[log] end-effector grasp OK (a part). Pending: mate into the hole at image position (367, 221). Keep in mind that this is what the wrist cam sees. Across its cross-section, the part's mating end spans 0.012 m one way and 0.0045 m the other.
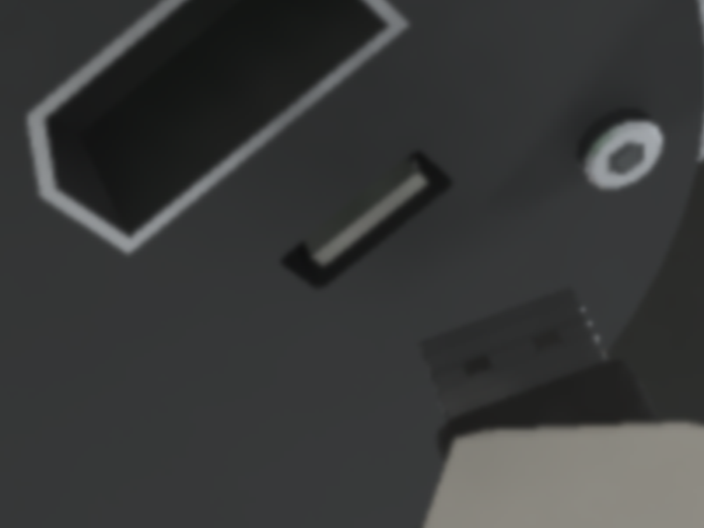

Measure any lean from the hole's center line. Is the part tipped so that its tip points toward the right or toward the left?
Its tip points toward the right.

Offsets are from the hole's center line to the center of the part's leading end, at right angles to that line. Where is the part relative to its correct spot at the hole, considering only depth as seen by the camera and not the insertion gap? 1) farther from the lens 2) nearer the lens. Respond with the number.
1

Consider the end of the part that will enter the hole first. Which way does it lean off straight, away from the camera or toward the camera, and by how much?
Away from the camera, 21°

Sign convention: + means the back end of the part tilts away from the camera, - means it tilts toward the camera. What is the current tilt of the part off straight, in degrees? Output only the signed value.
-21

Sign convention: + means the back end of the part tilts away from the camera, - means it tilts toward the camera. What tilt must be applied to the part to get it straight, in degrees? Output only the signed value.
+21

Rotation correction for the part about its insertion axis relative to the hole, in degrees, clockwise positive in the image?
-21

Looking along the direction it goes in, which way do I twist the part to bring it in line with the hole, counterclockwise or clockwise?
Twist it 21° counterclockwise.

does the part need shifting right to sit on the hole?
no

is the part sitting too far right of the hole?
yes

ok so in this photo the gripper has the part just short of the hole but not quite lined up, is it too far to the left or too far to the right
too far to the right
